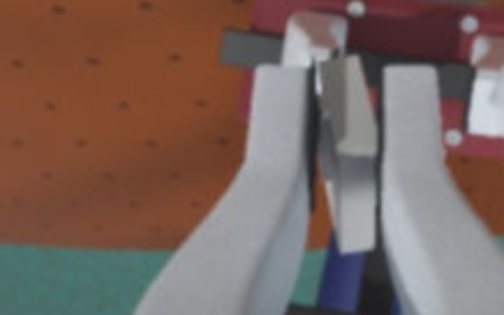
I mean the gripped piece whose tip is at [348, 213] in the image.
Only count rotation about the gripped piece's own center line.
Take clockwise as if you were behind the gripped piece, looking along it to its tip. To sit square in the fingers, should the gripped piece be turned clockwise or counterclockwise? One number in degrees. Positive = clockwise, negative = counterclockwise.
11
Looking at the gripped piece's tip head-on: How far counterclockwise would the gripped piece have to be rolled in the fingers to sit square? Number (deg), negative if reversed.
11
